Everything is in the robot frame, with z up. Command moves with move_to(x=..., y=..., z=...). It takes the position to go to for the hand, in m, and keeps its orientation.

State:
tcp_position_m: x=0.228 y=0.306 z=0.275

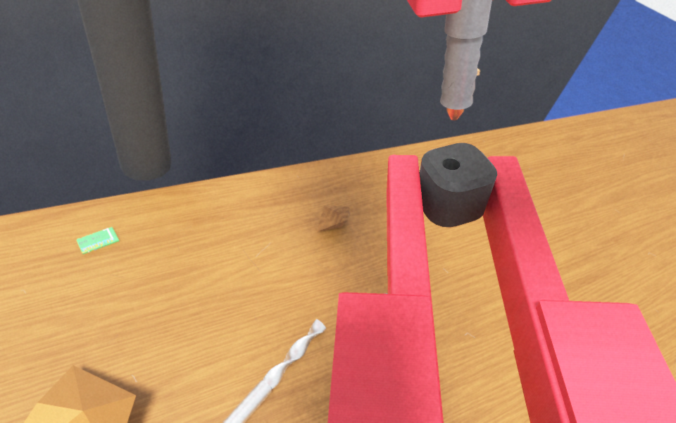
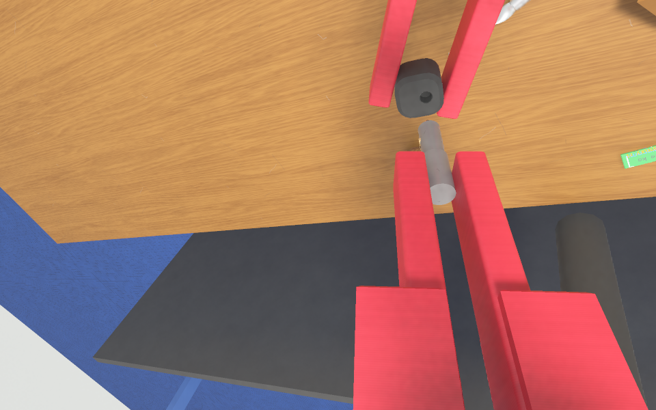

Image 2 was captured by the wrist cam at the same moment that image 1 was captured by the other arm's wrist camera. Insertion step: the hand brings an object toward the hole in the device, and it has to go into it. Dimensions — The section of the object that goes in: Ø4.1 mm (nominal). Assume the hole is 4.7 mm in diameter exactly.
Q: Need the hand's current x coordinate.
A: 0.228
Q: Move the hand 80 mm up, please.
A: move_to(x=0.228, y=0.306, z=0.355)
